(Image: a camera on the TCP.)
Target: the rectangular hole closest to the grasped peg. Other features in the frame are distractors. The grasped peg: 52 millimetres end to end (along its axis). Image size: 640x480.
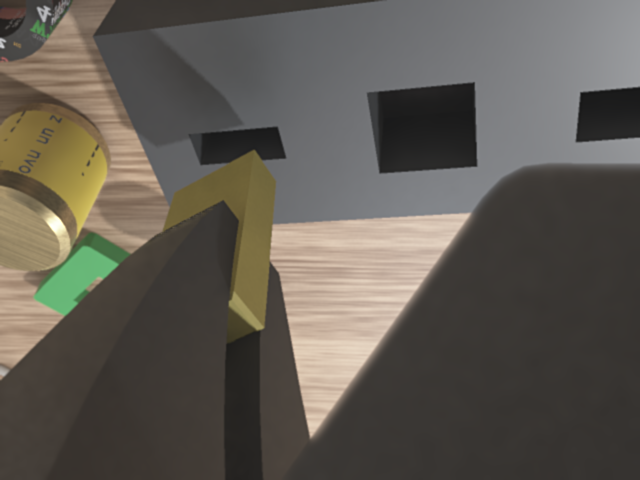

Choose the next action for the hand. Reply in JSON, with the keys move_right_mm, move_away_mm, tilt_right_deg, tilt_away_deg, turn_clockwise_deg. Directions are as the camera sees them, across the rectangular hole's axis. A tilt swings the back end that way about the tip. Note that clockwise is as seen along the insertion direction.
{"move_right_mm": 0.2, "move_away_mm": -1.2, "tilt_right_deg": -3, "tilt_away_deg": 13, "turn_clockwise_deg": 20}
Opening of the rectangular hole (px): x=237, y=146
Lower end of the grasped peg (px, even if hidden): x=225, y=184
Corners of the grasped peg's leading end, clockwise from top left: x=180, y=191, x=253, y=152, x=271, y=178, x=199, y=215
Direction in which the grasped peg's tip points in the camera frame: [-0.01, -0.58, 0.82]
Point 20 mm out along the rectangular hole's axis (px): x=221, y=201
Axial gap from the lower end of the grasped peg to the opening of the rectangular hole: 13.1 mm
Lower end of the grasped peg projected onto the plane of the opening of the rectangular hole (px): x=236, y=149
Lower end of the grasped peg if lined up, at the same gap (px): x=227, y=181
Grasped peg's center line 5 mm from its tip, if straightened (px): x=221, y=199
